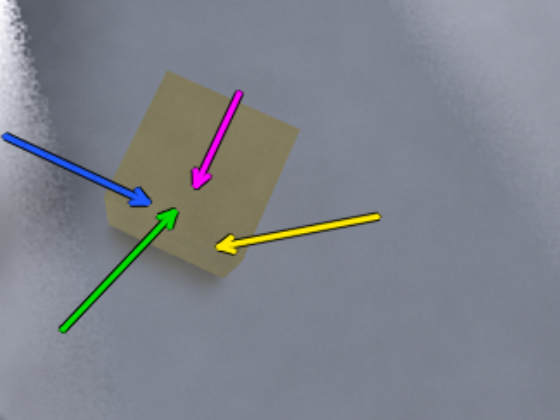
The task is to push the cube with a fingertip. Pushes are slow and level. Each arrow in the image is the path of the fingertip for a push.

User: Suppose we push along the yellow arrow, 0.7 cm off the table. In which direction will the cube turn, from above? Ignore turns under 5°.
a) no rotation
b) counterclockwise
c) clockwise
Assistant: c
